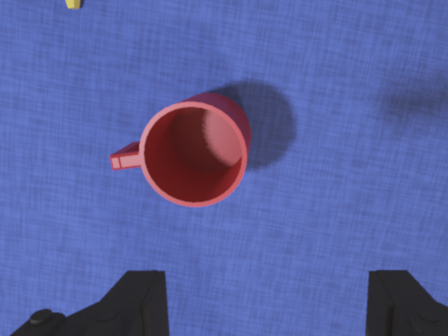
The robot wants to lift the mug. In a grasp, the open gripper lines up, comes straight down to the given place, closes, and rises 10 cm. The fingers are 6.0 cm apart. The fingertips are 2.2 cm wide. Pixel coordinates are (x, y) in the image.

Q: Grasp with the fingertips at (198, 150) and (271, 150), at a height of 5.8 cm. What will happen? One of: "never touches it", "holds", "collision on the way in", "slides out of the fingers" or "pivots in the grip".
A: holds
